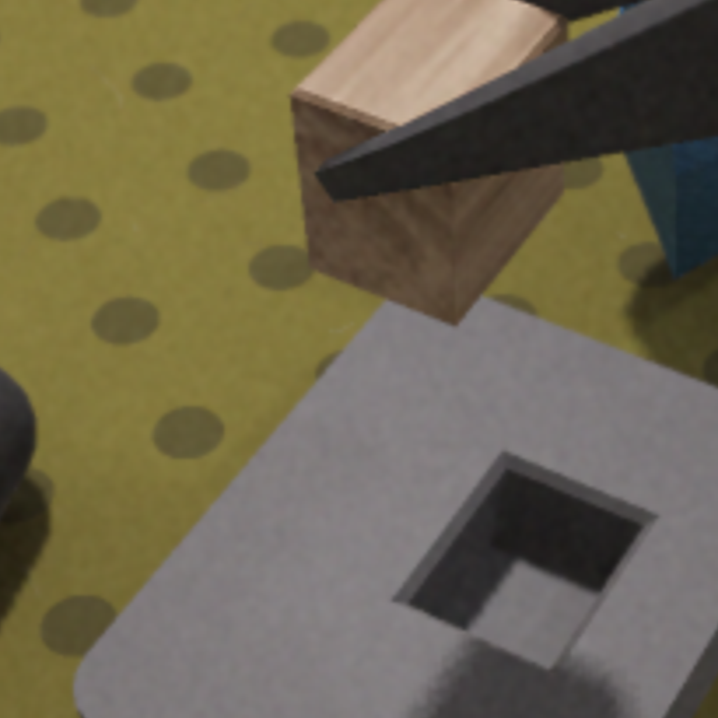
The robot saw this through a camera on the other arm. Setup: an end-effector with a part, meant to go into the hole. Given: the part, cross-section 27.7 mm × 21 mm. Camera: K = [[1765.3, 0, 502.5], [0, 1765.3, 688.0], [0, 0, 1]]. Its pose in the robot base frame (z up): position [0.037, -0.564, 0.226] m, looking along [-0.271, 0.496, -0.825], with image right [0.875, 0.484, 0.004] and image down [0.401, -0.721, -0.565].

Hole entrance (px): (527, 557)
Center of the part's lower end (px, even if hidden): (438, 235)
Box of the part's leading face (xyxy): [318, 152, 555, 325]
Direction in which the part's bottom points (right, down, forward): [0.00, 0.56, 0.83]
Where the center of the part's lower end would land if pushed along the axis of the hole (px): (448, 519)
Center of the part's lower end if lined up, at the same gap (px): (534, 275)
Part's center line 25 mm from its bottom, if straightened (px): (432, 66)
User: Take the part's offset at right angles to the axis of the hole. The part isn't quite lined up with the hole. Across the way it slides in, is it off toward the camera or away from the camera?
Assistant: away
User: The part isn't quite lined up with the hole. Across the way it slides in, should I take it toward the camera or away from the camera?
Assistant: toward
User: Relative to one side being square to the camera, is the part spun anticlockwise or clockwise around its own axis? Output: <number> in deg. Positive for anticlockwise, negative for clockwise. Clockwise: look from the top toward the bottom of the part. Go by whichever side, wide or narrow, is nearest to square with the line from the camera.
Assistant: -31.5
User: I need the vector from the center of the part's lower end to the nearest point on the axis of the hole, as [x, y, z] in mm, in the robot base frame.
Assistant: [14.1, -0.6, 0.0]
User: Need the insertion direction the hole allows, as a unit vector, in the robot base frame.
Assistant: [0.00, 0.00, -1.00]
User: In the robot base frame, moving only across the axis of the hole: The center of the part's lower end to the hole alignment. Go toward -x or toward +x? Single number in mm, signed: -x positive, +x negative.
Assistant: -14.1
